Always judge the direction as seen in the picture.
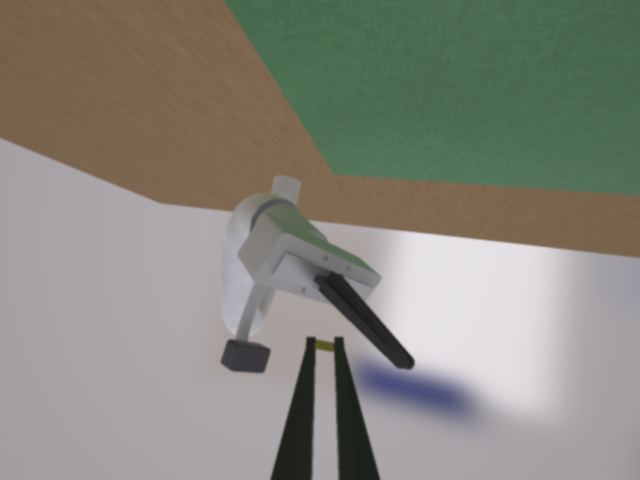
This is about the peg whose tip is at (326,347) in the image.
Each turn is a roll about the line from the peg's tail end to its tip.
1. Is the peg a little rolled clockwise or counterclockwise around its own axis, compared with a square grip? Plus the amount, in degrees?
11° clockwise

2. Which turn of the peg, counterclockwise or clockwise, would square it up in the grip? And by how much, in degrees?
11° counterclockwise

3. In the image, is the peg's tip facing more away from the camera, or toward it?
Away
